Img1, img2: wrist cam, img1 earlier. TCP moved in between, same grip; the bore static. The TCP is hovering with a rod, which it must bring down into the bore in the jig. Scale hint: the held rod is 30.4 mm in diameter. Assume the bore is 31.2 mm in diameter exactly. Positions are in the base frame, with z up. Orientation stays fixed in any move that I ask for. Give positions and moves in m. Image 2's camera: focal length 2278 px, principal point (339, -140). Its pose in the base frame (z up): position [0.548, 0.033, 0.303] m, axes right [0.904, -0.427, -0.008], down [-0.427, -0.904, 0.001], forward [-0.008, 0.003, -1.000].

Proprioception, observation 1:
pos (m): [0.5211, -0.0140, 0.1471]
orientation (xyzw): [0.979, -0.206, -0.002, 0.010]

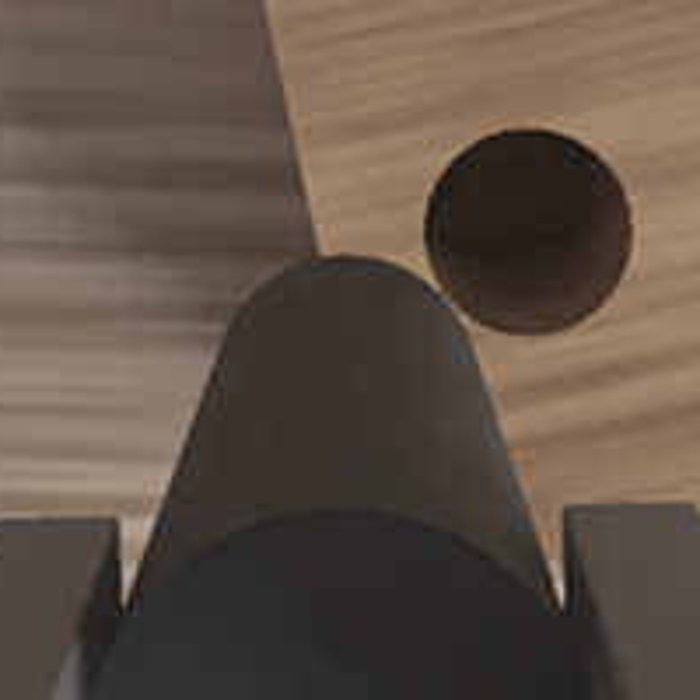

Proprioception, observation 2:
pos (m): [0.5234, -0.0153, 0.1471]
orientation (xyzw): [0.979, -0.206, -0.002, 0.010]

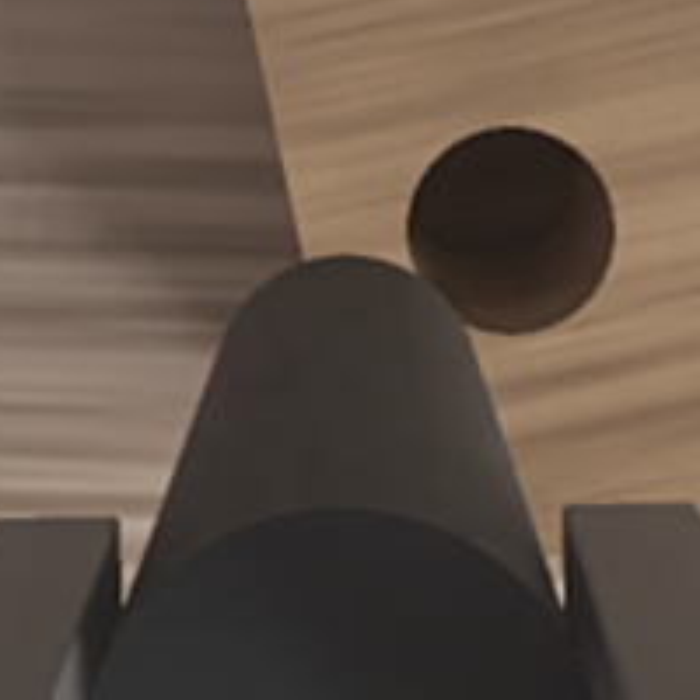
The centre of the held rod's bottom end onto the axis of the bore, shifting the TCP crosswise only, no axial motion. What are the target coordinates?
[0.5471, -0.0212, 0.1471]
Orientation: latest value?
[0.979, -0.206, -0.002, 0.010]
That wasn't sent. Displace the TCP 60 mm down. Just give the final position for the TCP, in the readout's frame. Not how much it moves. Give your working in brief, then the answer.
Now at [0.5234, -0.0153, 0.1471]
Move by [0.0000, 0.0000, -0.0600]
x: 0.5234 + 0.0000 = 0.5234
y: -0.0153 + 0.0000 = -0.0153
z: 0.1471 - 0.0600 = 0.0871
Final answer: [0.5234, -0.0153, 0.0871]
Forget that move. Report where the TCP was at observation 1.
[0.5211, -0.0140, 0.1471]
